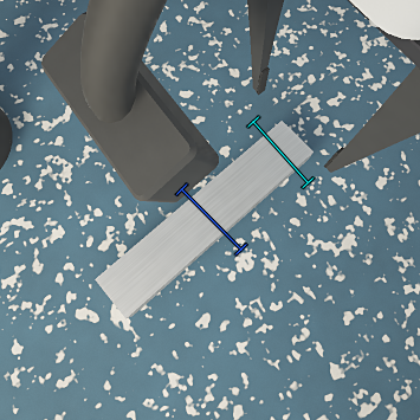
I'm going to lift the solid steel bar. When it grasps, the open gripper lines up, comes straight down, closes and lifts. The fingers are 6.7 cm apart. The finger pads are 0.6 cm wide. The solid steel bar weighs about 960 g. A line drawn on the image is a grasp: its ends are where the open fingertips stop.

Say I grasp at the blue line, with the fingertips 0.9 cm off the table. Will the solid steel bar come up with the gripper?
Yes.
